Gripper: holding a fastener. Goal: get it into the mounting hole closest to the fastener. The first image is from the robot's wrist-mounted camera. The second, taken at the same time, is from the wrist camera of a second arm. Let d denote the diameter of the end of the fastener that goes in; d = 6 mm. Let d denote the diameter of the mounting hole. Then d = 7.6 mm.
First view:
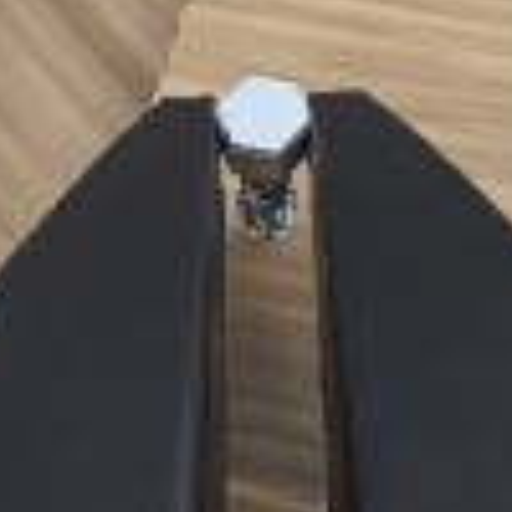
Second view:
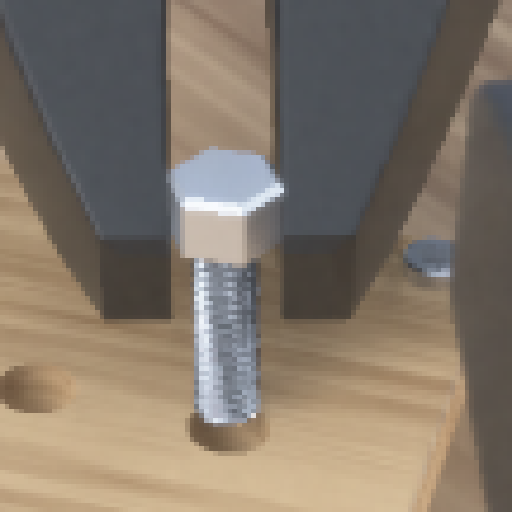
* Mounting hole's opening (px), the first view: (267, 199)
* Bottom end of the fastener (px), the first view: (268, 218)
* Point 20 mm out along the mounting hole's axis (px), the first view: (256, 118)
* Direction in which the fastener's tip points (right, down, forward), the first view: [0.03, 0.55, 0.84]
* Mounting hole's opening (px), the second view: (228, 427)
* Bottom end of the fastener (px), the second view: (226, 406)
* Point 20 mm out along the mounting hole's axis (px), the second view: (235, 249)
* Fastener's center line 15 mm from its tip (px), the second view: (225, 274)
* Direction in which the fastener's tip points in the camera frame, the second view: [0.07, 0.86, 0.51]
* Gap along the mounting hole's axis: 0.3 mm
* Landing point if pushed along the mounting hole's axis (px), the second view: (226, 408)
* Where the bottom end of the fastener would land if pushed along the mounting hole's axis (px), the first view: (268, 219)
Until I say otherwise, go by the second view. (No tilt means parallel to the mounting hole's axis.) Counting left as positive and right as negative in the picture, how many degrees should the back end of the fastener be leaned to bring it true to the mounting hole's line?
-2°
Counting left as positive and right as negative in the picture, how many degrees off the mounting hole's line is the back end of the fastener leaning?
2°
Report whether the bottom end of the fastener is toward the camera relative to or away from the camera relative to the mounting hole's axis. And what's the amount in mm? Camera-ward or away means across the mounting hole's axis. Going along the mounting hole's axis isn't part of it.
2.8 mm away
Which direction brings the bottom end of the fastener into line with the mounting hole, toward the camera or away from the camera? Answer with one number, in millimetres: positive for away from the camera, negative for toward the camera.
-2.8
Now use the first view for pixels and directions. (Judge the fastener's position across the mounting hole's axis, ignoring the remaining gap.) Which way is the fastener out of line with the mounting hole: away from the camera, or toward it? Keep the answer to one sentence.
It is out of line toward the camera.
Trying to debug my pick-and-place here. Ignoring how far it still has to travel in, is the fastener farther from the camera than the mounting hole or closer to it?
Closer
